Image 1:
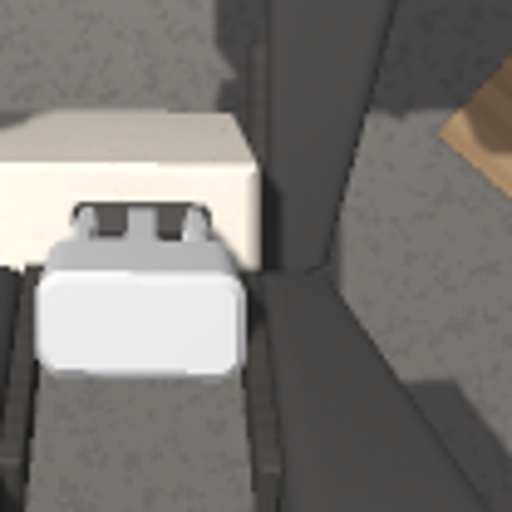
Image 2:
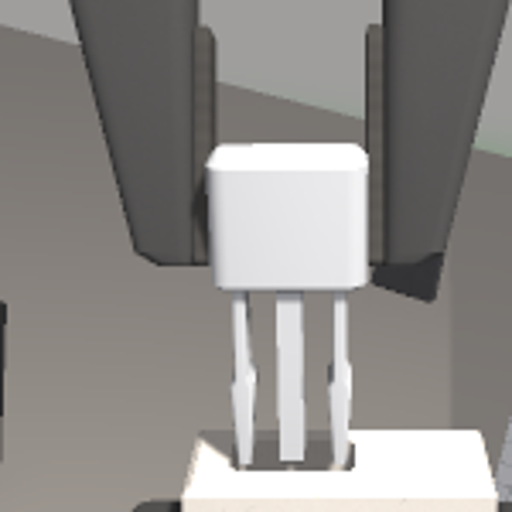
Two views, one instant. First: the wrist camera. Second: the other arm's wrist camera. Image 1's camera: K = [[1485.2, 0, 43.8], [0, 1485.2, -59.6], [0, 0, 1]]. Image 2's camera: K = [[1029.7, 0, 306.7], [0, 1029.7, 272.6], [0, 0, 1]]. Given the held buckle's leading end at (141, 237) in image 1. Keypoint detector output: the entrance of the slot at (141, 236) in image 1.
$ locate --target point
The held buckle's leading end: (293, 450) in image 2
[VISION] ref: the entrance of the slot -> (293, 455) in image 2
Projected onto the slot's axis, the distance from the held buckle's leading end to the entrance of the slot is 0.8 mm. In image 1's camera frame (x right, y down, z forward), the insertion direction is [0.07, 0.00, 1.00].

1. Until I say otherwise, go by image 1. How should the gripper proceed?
It's lined up and straight, so slide it straight in.

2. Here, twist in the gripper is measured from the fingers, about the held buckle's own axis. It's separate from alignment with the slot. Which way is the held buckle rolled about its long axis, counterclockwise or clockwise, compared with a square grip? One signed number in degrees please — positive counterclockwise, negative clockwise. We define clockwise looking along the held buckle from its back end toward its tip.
0
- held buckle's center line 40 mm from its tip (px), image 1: (140, 314)
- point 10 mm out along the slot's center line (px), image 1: (140, 252)
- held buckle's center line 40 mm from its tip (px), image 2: (288, 190)
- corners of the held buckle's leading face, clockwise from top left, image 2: (243, 437), (345, 437), (345, 464), (238, 464)
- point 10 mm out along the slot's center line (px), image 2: (292, 394)
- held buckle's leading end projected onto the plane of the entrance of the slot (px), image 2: (293, 455)
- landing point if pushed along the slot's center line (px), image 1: (141, 236)
